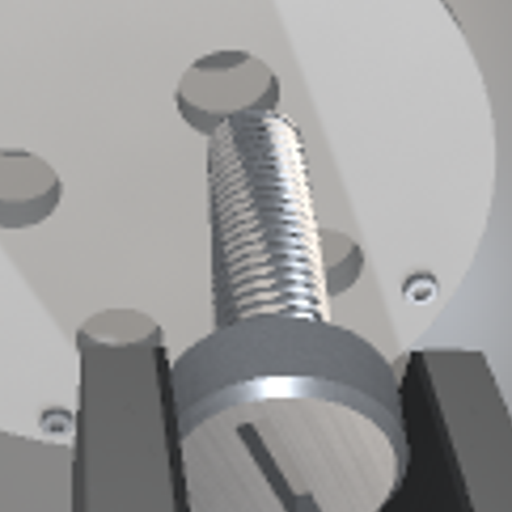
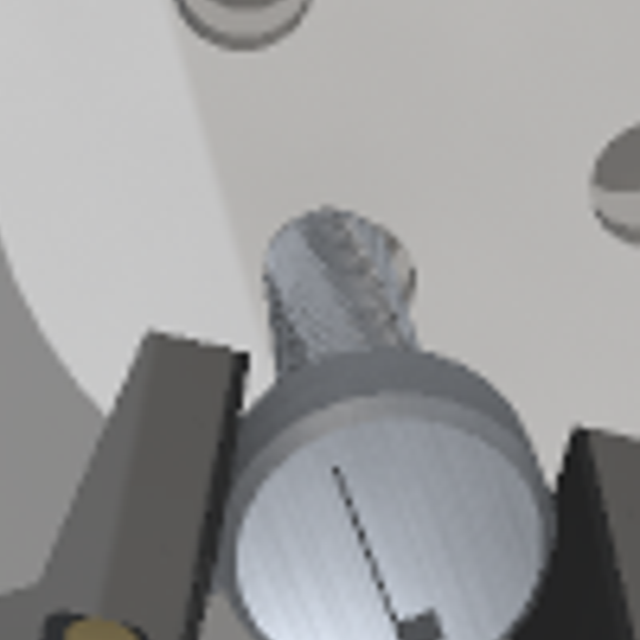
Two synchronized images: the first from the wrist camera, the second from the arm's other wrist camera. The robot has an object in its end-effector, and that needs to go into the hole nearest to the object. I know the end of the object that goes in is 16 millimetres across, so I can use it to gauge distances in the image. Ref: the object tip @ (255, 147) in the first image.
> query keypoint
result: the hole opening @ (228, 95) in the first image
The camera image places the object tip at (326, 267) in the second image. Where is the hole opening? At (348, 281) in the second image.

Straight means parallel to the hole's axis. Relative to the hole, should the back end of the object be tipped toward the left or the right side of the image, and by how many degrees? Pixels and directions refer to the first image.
Toward the right side, 3 degrees
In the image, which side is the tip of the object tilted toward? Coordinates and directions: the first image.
Right
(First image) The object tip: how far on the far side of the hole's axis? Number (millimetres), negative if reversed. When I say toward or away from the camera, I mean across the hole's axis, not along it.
+5.4
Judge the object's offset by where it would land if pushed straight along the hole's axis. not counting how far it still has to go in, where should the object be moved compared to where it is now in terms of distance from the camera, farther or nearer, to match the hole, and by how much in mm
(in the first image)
nearer, 5.4 mm
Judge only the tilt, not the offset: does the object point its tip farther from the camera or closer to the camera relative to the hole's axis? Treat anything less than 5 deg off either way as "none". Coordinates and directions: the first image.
none
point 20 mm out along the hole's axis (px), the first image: (241, 165)
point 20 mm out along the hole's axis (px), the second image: (354, 343)
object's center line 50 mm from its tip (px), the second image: (368, 457)
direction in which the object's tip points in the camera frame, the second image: [-0.11, -0.46, 0.88]
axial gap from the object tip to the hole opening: 8.3 mm
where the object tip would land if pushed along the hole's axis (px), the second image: (325, 243)
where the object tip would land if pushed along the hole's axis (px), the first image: (249, 119)
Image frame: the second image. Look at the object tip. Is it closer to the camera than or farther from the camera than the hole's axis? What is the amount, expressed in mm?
closer, 5.4 mm
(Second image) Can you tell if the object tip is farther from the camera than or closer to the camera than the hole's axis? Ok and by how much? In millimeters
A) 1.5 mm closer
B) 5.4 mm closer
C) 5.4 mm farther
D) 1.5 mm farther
B
